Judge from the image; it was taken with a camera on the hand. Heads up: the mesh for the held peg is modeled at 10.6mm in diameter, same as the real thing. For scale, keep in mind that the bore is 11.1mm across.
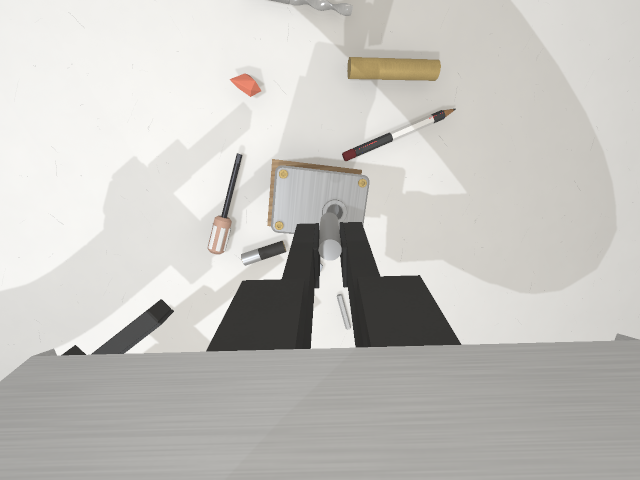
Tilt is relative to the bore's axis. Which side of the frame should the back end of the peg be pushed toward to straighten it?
Right

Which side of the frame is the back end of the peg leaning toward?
Left

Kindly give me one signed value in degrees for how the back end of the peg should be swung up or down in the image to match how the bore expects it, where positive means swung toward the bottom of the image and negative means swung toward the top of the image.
-8°

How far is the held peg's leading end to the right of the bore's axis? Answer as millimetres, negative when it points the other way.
-8.2

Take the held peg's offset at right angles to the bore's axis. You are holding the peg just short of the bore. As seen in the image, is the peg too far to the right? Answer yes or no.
No
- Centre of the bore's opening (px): [335, 212]
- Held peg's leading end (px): [329, 221]
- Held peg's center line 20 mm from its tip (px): [329, 232]
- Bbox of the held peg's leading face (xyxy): [320, 212, 338, 229]
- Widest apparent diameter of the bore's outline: 16 px
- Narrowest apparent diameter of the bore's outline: 16 px
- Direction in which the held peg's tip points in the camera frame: [0.00, -0.37, 0.93]

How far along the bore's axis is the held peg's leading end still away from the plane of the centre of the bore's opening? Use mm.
Can't tell exactly when looking along the axis: about 21 to 44 mm. A side view would settle it.
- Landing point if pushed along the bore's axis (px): [323, 213]
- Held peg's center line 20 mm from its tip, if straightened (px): [334, 227]
